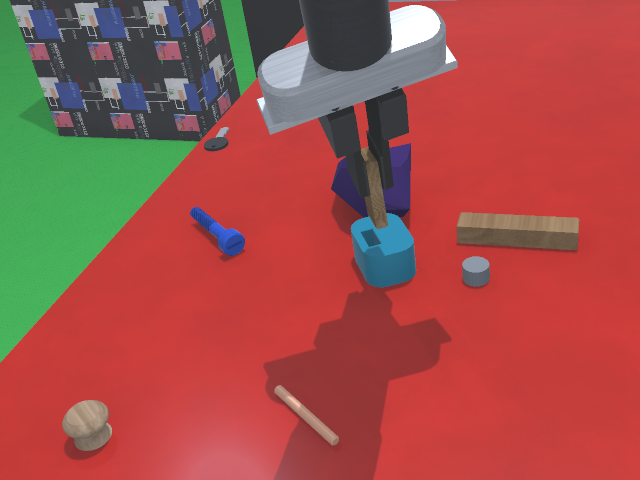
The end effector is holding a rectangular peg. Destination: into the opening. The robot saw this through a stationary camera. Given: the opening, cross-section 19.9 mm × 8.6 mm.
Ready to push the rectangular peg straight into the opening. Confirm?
No. Swing the rectangular peg's upper end 3° to the right and 3° further from the camera, pivoting on its tip. Move the rectangular peg 6.3 mm to the left and 16.2 mm further from the camera. Then guide it straight in.
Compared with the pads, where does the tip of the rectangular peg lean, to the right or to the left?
left
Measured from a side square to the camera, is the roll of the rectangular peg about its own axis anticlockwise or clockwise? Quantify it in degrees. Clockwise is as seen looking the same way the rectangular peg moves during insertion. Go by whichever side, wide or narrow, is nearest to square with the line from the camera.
anticlockwise, 12°
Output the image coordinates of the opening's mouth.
[370, 237]
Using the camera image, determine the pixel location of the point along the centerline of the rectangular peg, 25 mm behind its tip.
[372, 189]
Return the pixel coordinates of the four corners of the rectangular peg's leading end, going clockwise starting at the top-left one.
[368, 214], [378, 211], [387, 226], [377, 229]
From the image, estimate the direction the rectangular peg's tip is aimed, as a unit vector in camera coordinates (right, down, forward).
[0.19, 0.78, 0.60]
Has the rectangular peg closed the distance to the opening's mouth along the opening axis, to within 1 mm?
no
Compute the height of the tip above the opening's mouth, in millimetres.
24.0 mm
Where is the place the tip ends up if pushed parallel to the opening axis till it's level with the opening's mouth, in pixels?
[381, 249]
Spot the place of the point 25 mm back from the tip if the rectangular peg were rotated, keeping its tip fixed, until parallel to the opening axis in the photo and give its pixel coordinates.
[374, 188]
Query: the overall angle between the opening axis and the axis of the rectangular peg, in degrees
4°
